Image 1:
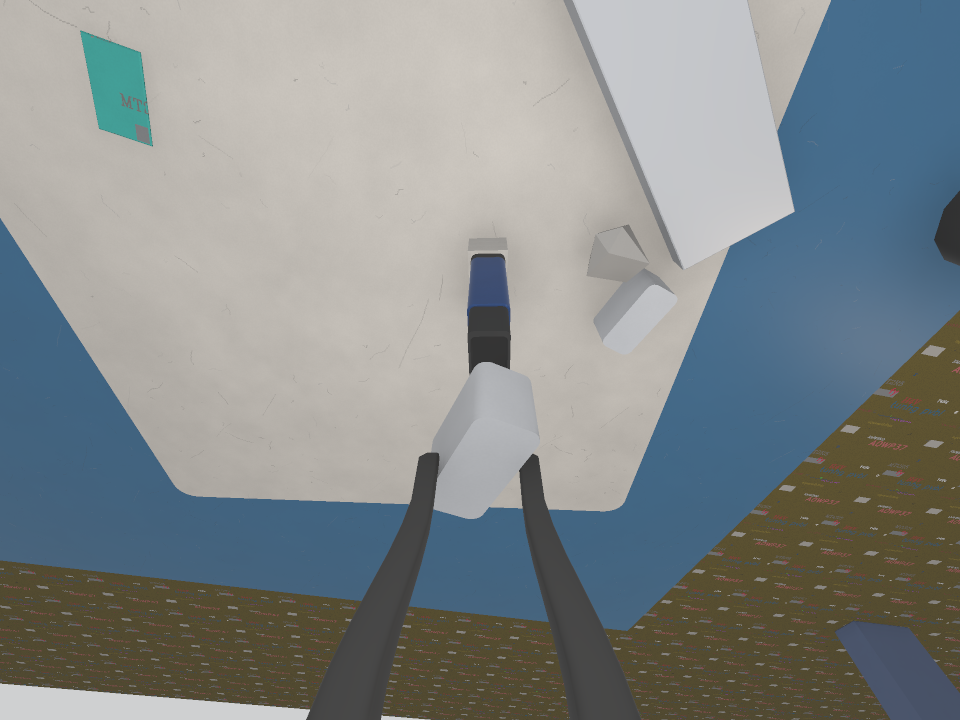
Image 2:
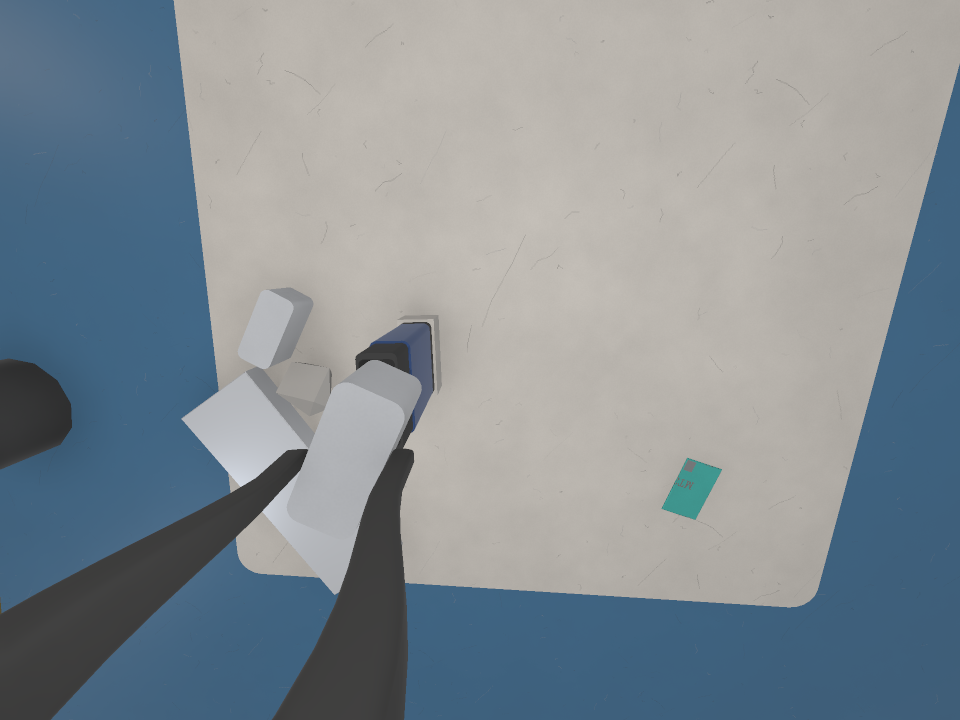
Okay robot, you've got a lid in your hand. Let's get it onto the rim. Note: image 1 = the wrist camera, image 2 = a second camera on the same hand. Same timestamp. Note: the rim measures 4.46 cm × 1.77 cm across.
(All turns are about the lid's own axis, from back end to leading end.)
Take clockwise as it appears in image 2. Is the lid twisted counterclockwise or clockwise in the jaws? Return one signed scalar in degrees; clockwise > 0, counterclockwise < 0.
26

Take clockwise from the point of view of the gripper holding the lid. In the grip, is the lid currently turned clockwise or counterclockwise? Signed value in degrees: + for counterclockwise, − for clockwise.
-26

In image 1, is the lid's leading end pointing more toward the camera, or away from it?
away
